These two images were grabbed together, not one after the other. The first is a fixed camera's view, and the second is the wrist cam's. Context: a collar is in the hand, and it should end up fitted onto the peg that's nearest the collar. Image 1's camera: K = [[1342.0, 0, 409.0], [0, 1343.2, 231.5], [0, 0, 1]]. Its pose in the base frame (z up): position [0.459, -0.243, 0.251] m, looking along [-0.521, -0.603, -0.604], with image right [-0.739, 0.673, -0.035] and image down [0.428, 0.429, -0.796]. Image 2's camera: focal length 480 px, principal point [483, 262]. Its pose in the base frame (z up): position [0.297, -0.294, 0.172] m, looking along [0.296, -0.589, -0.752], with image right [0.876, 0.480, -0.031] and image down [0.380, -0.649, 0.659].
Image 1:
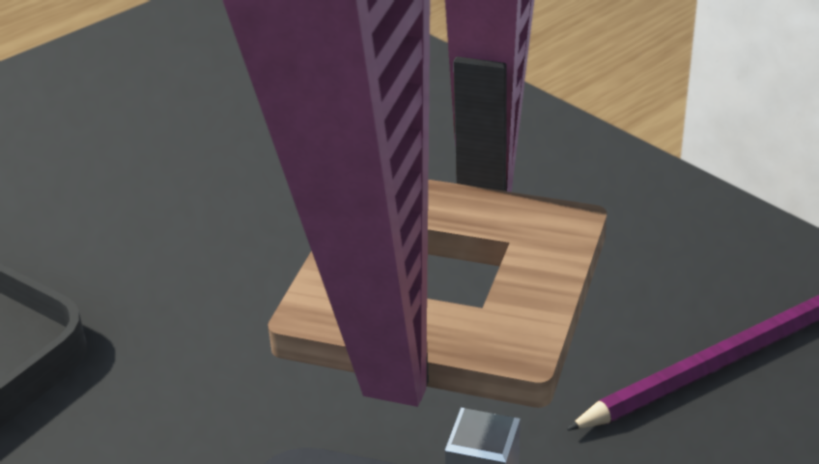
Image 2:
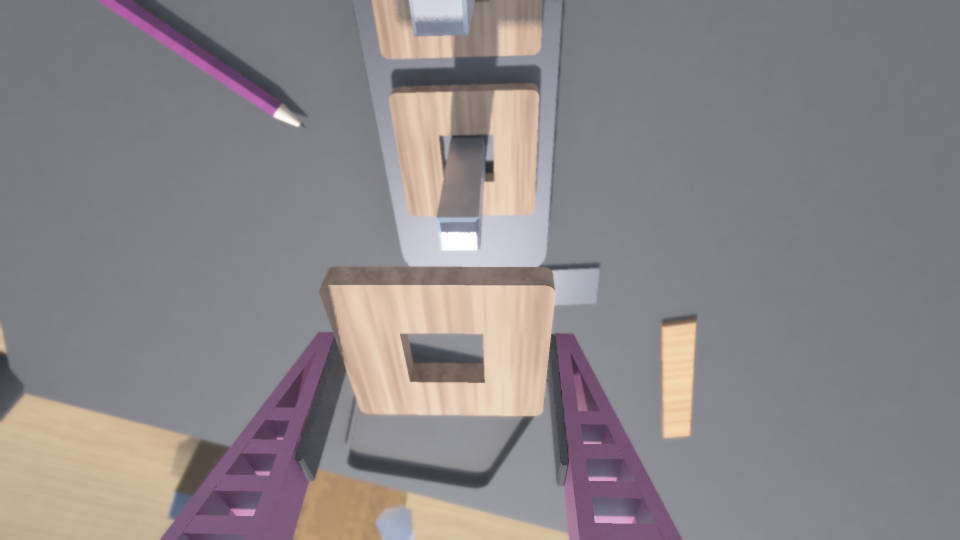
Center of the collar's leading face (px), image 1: [445, 291]
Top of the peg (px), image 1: [482, 430]
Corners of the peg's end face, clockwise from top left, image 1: [464, 408], [514, 417], [502, 454], [450, 444]
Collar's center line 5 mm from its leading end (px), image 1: [445, 270]
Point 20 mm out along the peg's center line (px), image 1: [482, 354]
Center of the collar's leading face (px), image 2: [446, 339]
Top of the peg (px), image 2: [458, 236]
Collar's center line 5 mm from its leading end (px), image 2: [444, 356]
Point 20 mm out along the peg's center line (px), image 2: [453, 283]
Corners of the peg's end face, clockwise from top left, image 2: [439, 222], [475, 221], [477, 249], [443, 249]
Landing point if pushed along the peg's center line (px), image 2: [456, 255]
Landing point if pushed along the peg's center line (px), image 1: [448, 419]
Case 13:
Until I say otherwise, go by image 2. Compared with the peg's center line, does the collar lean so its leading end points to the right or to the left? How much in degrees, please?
0°
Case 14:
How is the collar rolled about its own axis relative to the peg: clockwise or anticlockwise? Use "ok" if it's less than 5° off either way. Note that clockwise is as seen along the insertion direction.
ok
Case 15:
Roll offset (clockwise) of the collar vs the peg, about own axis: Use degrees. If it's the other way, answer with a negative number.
1
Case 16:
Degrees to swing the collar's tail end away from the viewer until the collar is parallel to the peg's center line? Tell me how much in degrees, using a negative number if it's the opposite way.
0
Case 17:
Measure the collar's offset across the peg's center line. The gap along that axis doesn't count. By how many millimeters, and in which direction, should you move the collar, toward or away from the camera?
7.3 mm toward the camera
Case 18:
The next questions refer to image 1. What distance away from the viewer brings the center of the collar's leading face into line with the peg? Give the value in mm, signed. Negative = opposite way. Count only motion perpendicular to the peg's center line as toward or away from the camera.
-3.2
